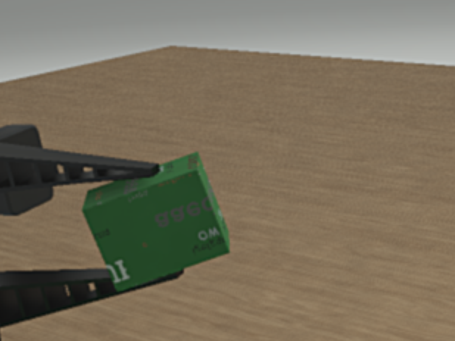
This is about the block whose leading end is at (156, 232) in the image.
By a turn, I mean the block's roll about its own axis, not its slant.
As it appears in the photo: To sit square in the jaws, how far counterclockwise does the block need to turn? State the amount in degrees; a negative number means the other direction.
-8
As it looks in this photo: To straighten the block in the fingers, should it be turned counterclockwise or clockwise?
Clockwise
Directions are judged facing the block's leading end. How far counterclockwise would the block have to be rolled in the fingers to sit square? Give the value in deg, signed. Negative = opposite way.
-8
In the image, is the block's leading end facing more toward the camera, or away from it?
Toward
